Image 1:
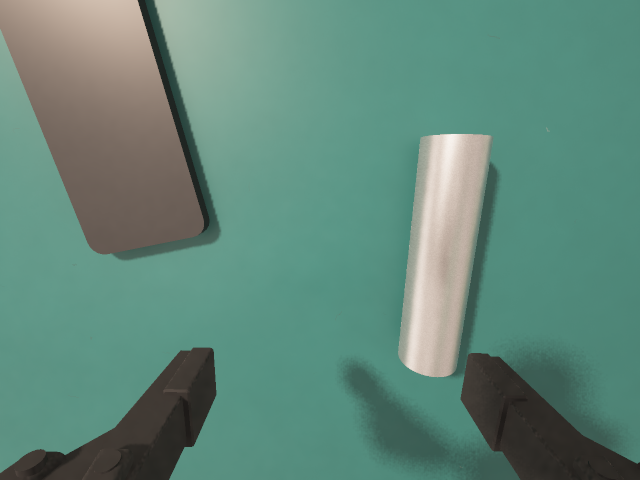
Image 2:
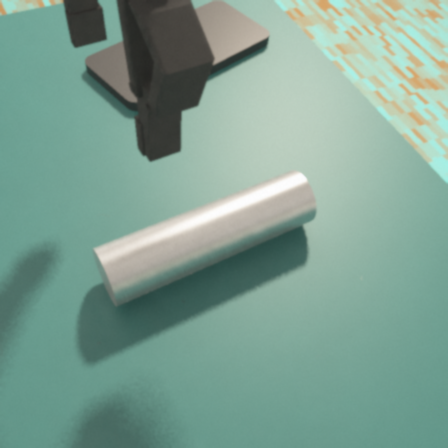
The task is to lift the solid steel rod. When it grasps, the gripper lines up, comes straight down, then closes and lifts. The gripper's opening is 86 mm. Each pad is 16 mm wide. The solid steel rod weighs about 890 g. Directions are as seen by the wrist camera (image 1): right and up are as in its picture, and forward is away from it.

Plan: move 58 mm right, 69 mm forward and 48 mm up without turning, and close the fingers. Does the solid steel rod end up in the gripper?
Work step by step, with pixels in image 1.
Open fingertips: (357, 235) and (504, 239)
Their height above the table: 7 mm
Way in: clear.
The fingers overlap it by 27 mm from their tips.
Width at the pads: 33 mm
Once gripped, the pads press on it head-on.
Weight: about 890 g
Center of mass: (439, 258), 10 mm horizontally from the middle of where it's gripped
The pads can hold that.
Answer: Yes

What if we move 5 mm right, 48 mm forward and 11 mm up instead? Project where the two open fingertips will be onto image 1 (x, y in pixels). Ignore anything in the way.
(259, 306) and (427, 310)

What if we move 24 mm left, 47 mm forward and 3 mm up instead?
(200, 324) and (370, 328)

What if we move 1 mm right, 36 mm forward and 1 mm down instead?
(244, 338) and (426, 342)

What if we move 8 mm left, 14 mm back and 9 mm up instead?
(172, 361) and (460, 367)
